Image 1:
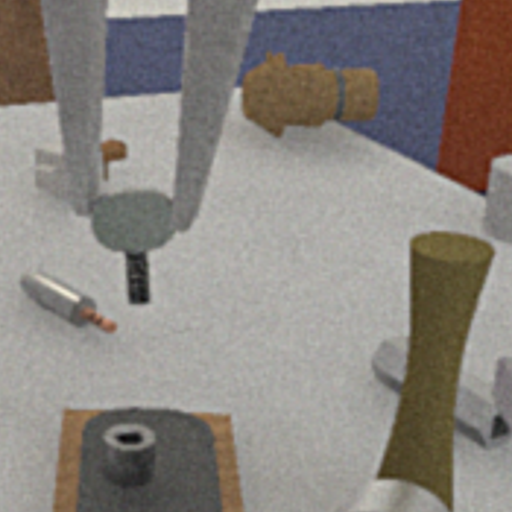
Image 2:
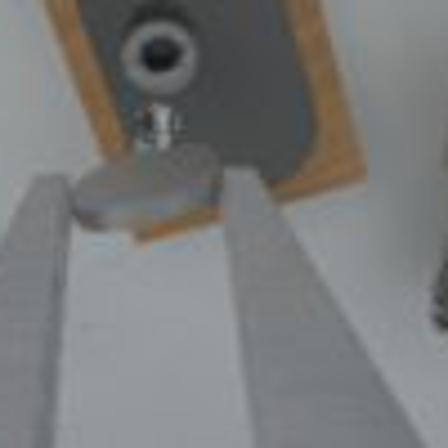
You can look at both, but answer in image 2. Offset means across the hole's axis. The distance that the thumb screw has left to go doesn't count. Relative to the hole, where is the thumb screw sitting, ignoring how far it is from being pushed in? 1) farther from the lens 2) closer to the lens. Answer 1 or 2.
2

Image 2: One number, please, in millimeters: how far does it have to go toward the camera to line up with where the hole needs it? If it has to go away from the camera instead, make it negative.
-3.4 mm

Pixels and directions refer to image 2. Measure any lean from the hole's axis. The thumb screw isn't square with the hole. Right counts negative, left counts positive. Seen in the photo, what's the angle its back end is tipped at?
6°

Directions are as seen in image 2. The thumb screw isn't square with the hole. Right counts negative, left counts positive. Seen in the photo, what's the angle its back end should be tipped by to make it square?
-6°

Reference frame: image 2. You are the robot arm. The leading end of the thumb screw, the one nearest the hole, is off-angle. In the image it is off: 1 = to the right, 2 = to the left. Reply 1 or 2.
1
